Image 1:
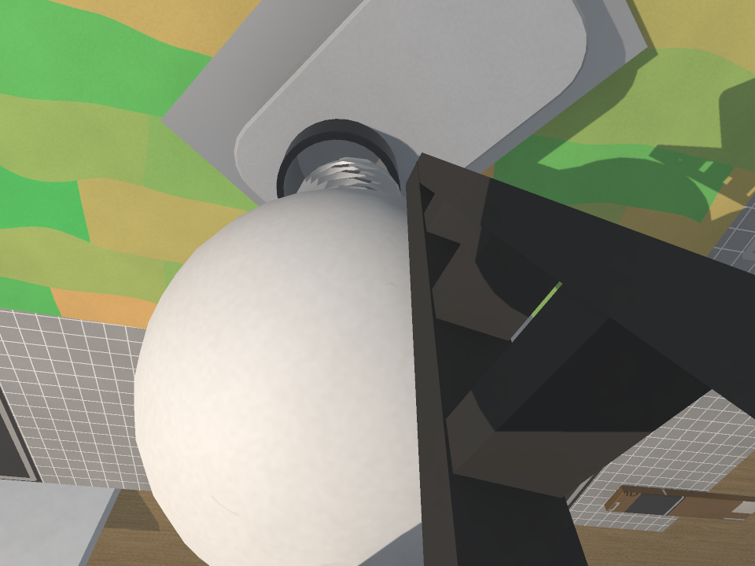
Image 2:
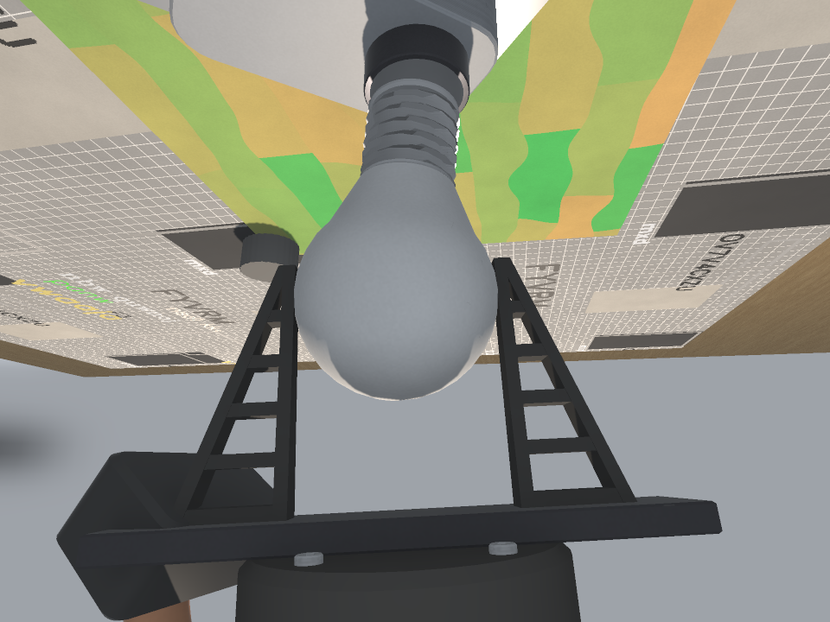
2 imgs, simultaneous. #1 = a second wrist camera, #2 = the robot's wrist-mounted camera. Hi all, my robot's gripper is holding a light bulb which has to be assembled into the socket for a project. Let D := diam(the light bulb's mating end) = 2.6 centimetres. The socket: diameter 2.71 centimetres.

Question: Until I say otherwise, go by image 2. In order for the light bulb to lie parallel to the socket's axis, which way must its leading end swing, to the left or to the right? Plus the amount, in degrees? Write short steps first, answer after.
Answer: Leading end at [414, 110]
50 mm back along its center line: [398, 276]
If it were straight, that would be at [413, 276]
The difference has a component of 14.5 px to the left
At about 4.03 px/mm, that's 14.5 / 4.03 = 3.6 mm
Its rear end leans asin(3.6 / 50) = 4° that way, so its leading end points to the right
So: Left, 4°

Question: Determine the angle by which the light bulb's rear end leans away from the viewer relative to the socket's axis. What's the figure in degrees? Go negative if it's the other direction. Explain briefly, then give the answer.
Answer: If it were straight, the light bulb would be seen about 50° from end-on
It's seen about 50° from end-on
Its rear end leans 50 - 50 = 0°
So: 0

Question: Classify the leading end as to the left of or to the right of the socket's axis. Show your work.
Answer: Leading end at [414, 110], socket at [416, 95]
Gap along the axis ≈ 7.6 mm
Pushed straight in, it lands at [414, 87]
Its miss has a component of 2.2 px to the left
Scale that way ≈ 3.49 px/mm
Offset = 2.2 / 3.49 = 0.6 mm
So: Left

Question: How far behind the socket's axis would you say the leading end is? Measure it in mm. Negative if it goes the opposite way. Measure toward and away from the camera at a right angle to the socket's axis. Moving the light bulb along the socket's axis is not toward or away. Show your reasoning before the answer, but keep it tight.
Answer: Image 2: leading end at [414, 110], socket at [416, 95]
Image 1: leading end at [350, 209], socket at [338, 194]
Let g be the gap along the axis, d the offset away from image 2's camera, and s the offset to the right in image 2
s ≈ -0.6 mm
In image 2 it looks 3.7 mm out along the axis: 0.75 g + 0.66 d = 3.7
In image 1 it looks 3.1 mm across the axis (right is positive): -0.98 d - 0.21 s = 3.1
Solving: g = 7.6 mm, d = -3.0 mm
So: -3.0

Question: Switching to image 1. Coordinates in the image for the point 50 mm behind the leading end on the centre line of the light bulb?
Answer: [347, 349]

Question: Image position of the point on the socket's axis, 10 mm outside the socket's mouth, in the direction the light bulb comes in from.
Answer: [336, 212]

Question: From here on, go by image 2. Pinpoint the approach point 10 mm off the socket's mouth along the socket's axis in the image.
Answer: [416, 124]

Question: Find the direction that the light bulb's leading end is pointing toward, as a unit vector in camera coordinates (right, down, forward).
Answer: [0.08, -0.95, 0.31]

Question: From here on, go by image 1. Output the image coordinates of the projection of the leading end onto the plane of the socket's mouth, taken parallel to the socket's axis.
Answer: [351, 195]
